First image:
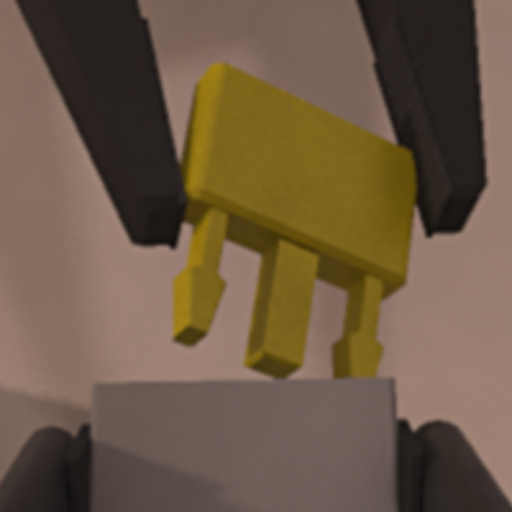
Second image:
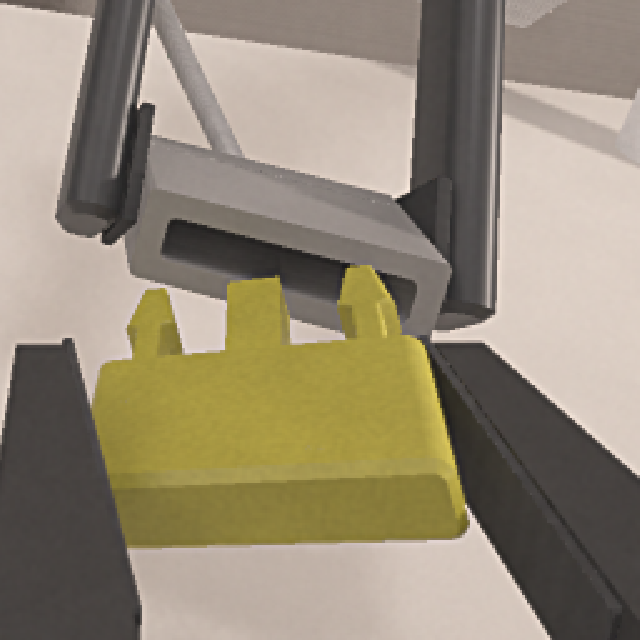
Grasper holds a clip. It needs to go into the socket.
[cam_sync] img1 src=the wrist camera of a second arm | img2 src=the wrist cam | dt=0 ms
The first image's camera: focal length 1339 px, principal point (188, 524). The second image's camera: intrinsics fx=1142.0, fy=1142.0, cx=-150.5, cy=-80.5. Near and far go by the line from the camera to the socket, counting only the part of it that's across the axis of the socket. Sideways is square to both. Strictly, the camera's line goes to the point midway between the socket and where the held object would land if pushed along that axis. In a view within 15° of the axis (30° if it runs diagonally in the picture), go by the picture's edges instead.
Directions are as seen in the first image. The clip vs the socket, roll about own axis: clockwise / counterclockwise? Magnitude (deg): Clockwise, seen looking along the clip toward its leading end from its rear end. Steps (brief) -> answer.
Across its leading end, its midline runs from (179, 332) to (360, 403)
Matched to the socket, that would run from (168, 356) to (377, 381)
So it's rolled about 28° counterclockwise
Answer: counterclockwise, 28°
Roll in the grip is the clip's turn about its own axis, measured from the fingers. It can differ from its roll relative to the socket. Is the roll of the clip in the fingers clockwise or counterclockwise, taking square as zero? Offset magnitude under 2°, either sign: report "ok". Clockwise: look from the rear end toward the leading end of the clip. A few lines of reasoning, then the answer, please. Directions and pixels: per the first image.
Across its leading end, its midline runs from (179, 332) to (360, 403)
Square in the fingers, that would run from (170, 345) to (373, 392)
So it's rolled about 16° counterclockwise
Answer: counterclockwise
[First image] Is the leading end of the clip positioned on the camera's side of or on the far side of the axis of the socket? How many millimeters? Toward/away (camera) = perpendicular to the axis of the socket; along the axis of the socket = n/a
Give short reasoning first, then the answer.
The first image: leading end at (272, 369), socket at (243, 398)
The second image: leading end at (258, 296), socket at (287, 269)
Let g be the gap along the axis, d the offset away from the first image's camera, and s the offset to the right in the first image
s ≈ 4.1 mm
In the first image it looks 3.9 mm out along the axis: 0.93 g - 0.37 d = 3.9
In the second image it looks 1.7 mm out along the axis: 0.43 g + 0.69 d - 0.58 s = 1.7
Solving: g = 5.2 mm, d = 2.6 mm
Answer: far side, 2.6 mm
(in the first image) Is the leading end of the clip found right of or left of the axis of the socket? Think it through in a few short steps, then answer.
Leading end at (272, 369), socket at (243, 398)
Gap along the axis ≈ 5.3 mm
Pushed straight in, it lands at (273, 404)
Its miss has a component of 30.0 px right
Scale that way ≈ 7.41 px/mm
Offset = 30.0 / 7.41 = 4.0 mm
Answer: right
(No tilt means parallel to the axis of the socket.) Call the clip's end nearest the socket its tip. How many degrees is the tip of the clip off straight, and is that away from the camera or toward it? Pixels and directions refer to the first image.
6°, toward the camera
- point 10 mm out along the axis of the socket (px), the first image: (242, 329)
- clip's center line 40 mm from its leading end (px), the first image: (308, 132)
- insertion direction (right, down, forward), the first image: [0.00, 0.96, -0.28]
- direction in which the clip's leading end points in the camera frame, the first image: [-0.16, 0.92, -0.37]
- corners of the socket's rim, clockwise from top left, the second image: (170, 215), (420, 281), (406, 325), (158, 258)
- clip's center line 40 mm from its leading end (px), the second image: (259, 496)
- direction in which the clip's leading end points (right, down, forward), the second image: [0.33, -0.18, 0.93]
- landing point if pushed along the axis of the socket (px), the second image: (251, 279)
